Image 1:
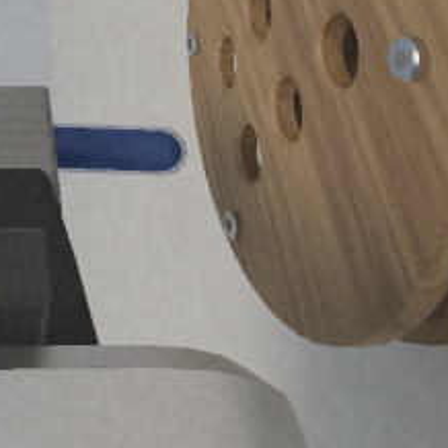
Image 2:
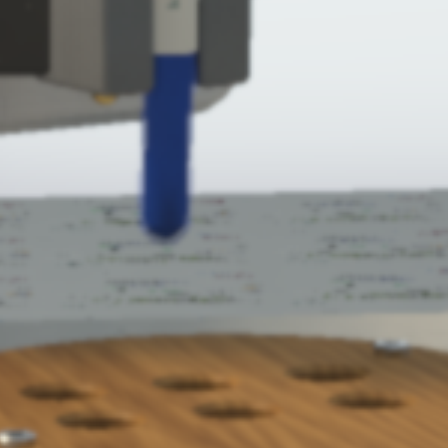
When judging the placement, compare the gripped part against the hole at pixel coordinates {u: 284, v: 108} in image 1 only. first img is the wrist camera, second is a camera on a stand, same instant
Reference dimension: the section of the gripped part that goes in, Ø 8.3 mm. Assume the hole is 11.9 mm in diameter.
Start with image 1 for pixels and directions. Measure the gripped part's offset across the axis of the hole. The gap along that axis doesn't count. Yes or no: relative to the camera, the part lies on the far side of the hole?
No
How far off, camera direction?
6 mm too close to the camera.
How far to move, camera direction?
6 mm away from the camera.
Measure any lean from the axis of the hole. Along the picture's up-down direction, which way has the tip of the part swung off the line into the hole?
Downward
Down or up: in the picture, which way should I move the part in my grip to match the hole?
up
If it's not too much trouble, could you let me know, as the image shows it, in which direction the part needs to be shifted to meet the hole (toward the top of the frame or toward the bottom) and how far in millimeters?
Toward the top of the frame, 7 mm
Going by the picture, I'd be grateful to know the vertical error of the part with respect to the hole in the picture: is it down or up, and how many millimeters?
Down, 7 mm
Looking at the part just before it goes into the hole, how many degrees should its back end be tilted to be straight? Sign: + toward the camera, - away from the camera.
+2°
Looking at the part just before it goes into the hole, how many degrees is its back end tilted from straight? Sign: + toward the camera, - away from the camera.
-2°
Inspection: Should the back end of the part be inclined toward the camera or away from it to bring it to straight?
The back end should be inclined 2° toward the camera.
